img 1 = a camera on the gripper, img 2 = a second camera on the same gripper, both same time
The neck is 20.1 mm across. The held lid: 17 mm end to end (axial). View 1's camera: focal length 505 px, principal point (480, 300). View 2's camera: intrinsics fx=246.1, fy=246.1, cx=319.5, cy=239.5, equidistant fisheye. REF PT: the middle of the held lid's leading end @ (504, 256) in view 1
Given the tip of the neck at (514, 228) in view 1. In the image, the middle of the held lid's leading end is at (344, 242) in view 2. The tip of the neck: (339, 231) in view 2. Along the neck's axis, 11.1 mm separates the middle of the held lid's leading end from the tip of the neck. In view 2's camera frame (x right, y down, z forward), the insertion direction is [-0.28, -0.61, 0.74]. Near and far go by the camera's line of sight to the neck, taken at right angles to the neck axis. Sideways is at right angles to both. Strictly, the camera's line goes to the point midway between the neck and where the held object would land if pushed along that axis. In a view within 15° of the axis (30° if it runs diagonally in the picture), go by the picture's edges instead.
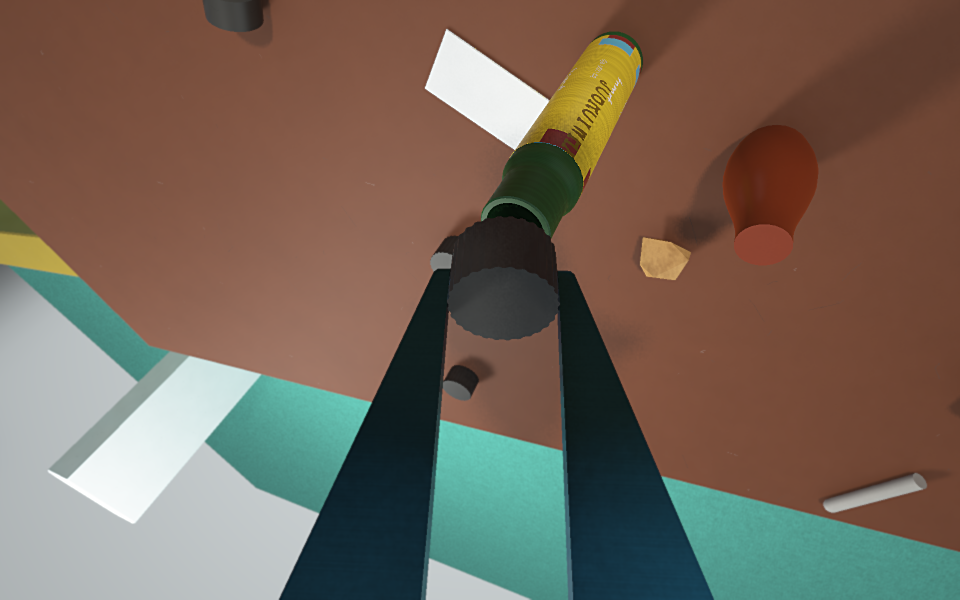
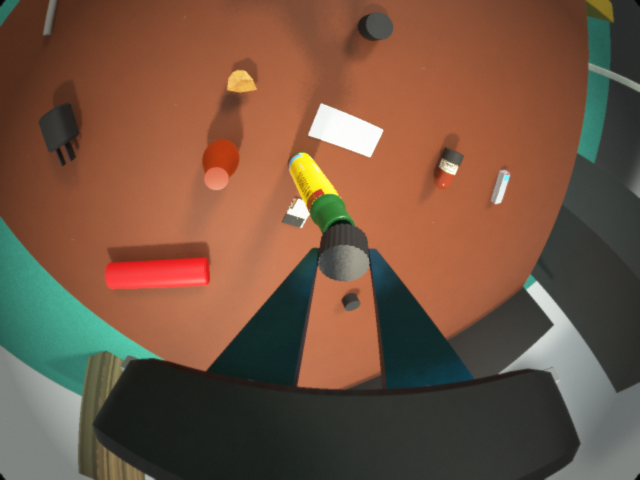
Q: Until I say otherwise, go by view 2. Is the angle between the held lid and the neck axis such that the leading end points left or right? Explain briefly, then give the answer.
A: Leading end at (344, 242)
10 mm back along its center line: (343, 255)
If it were straight, that would be at (350, 254)
The difference has a component of 6.2 px left
At about 1.91 px/mm, that's 6.2 / 1.91 = 3.2 mm
Its tail end leans asin(3.2 / 10) = 19° that way, so its leading end points right
Final answer: right
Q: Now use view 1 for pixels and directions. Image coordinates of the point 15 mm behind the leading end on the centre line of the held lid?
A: (503, 300)
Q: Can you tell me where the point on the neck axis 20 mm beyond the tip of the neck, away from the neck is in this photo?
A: (485, 277)
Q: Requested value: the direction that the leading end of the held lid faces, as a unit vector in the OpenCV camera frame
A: [0.05, -0.75, 0.66]
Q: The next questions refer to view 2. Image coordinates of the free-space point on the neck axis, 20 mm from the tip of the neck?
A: (352, 253)
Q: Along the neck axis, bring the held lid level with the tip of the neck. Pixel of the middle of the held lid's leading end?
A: (337, 231)
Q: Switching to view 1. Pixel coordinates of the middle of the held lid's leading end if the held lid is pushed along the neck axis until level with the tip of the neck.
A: (519, 230)
